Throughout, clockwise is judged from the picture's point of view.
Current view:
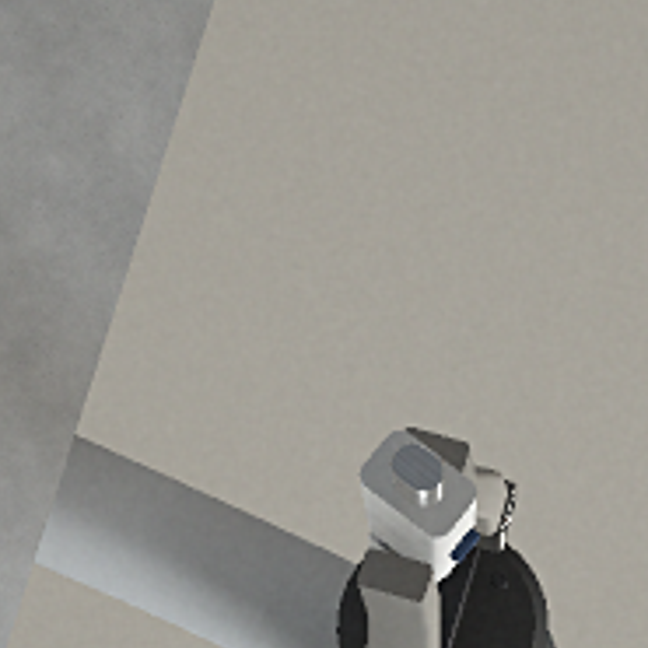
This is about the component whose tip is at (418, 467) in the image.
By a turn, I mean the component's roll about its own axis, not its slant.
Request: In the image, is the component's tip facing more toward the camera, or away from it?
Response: Toward
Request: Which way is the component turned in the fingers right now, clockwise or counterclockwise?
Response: Clockwise
